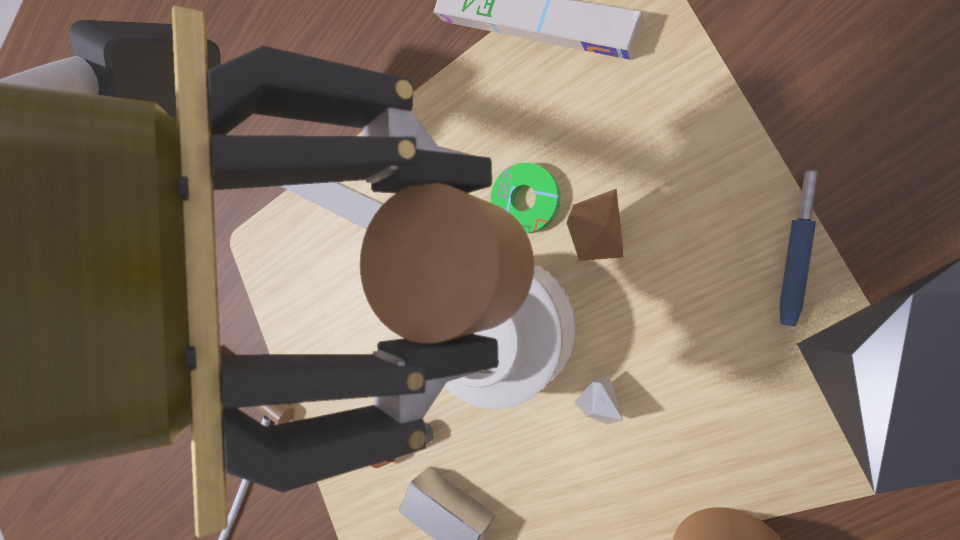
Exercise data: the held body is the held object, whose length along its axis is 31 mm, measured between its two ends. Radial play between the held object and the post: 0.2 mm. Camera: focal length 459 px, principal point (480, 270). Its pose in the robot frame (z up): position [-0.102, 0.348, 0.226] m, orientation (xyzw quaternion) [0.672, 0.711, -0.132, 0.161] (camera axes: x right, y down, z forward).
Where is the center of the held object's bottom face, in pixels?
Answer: (471, 266)
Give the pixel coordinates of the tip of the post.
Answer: (472, 339)
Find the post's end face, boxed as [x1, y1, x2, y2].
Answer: [431, 292, 517, 386]
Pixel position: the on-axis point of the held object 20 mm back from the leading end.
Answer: (443, 264)
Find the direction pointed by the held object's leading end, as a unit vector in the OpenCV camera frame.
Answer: [0.40, 0.02, 0.91]
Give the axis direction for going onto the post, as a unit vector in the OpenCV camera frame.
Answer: [0.41, -0.03, 0.91]
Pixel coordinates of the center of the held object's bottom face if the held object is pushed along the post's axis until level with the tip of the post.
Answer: (497, 264)
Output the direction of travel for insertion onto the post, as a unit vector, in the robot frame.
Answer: [0.00, 0.00, -1.00]
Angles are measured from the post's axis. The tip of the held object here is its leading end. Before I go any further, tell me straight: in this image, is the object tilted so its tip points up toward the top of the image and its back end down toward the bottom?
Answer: No
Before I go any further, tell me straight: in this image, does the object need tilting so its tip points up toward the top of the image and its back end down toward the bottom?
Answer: Yes
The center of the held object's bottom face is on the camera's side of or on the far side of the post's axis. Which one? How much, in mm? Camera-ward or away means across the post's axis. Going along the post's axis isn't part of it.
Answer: 17.4 mm to the camera's side
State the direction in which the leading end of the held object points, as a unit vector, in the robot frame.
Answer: [0.05, 0.00, -1.00]
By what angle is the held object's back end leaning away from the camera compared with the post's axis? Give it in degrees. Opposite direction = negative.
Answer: -1
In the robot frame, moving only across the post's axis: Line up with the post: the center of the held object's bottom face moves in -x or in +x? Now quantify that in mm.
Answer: 29.7 mm +x
